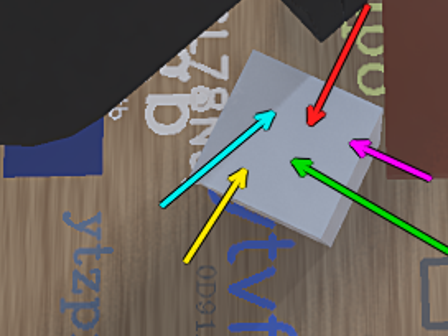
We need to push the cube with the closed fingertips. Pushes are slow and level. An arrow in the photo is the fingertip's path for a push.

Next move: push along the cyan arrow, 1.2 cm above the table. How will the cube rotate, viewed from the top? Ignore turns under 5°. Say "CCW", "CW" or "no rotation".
CW
